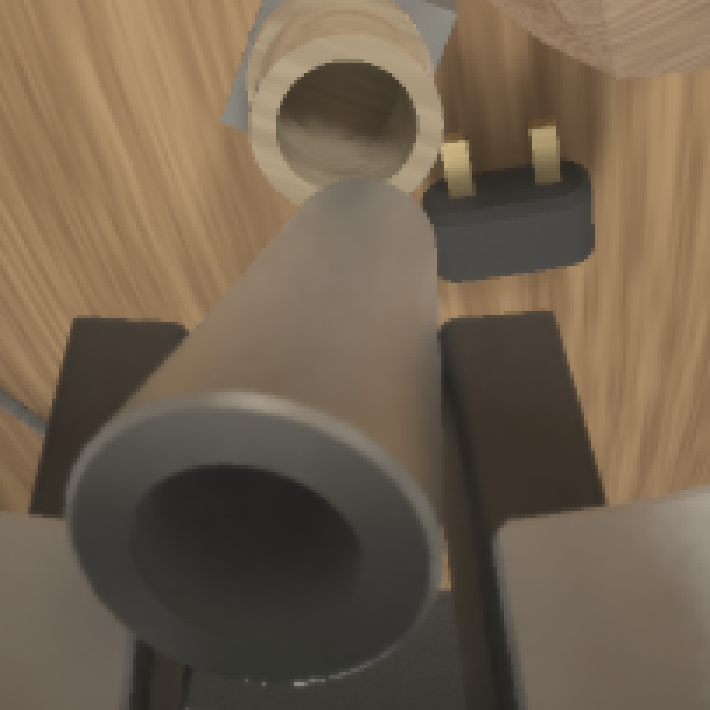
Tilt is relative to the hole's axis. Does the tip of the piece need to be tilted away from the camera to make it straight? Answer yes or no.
no

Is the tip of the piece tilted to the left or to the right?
The tip is tilted to the right.

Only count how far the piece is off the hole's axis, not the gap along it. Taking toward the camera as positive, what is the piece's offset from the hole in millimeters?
-10.7 mm
